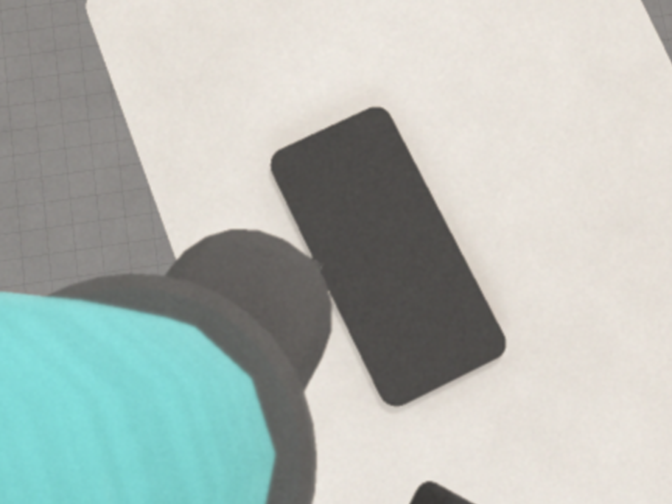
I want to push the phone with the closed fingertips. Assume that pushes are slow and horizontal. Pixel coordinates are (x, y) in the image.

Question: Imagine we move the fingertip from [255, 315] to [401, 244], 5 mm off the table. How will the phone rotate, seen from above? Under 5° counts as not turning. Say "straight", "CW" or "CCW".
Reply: straight
